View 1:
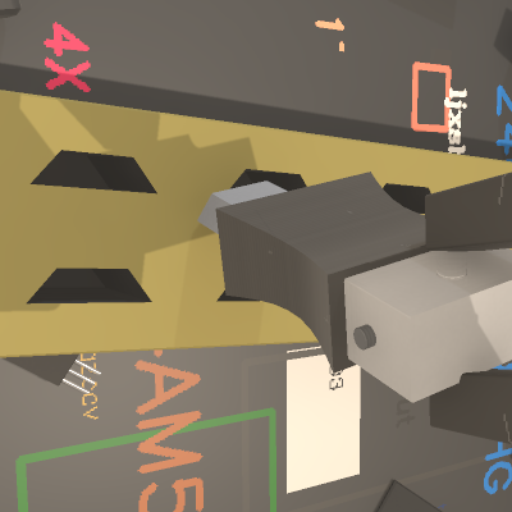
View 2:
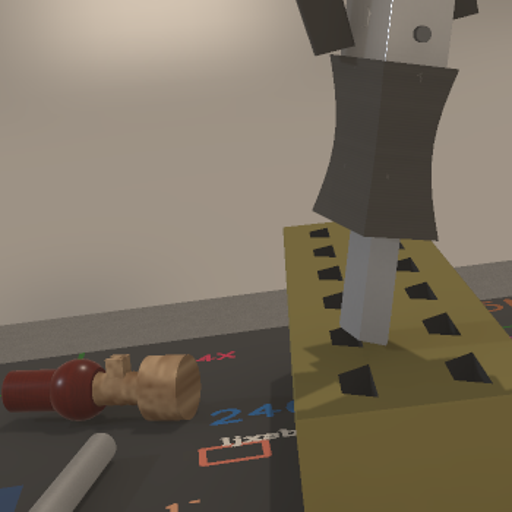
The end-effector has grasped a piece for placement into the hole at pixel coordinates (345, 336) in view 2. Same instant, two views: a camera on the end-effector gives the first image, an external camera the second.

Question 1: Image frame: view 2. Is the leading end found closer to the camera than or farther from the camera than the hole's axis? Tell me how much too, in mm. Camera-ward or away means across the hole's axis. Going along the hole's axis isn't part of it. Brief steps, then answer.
View 2: leading end at (359, 333), hole at (345, 336)
View 1: leading end at (240, 197), hole at (272, 187)
Let g be the gap along the axis, d the offset away from view 2's camera, and s the offset to the right in view 2
s ≈ 3.0 mm
In view 2 it looks 0.2 mm out along the axis: 0.97 g + 0.24 d = 0.2
In view 1 it looks -6.1 mm out along the axis: 0.52 g + 0.85 d - 0.04 s = -6.1
Solving: g = 2.3 mm, d = -8.4 mm
So: 8.4 mm closer
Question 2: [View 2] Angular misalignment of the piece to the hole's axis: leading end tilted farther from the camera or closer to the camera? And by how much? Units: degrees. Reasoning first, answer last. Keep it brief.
If it were straight, the piece would be seen about 76° from end-on
It's seen about 77° from end-on
Its tail end leans 77 - 76 = 1° farther from the camera, so its leading end points closer to the camera
So: 1° closer
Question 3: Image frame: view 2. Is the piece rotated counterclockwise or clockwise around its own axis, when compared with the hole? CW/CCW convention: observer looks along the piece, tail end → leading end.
counterclockwise
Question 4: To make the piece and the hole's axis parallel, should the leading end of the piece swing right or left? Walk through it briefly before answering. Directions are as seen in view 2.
Leading end at (359, 333)
50 mm back along its center line: (388, 90)
If it were straight, that would be at (334, 90)
The difference has a component of 53.1 px right
At about 4.97 px/mm, that's 53.1 / 4.97 = 10.7 mm
Its tail end leans asin(10.7 / 50) = 12° that way, so its leading end points left
So: right
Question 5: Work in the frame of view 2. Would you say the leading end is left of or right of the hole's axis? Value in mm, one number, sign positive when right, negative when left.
3.0
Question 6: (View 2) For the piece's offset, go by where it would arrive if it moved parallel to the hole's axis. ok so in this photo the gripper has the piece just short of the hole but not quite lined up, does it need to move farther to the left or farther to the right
farther to the left
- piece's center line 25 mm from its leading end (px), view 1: (308, 235)
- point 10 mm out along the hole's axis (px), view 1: (299, 189)
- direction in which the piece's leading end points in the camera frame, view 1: [-0.64, -0.34, 0.69]
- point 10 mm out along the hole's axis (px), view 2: (340, 289)
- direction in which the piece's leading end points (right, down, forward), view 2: [-0.12, 0.99, 0.07]
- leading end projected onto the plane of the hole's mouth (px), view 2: (360, 344)
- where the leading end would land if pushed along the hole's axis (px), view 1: (234, 197)
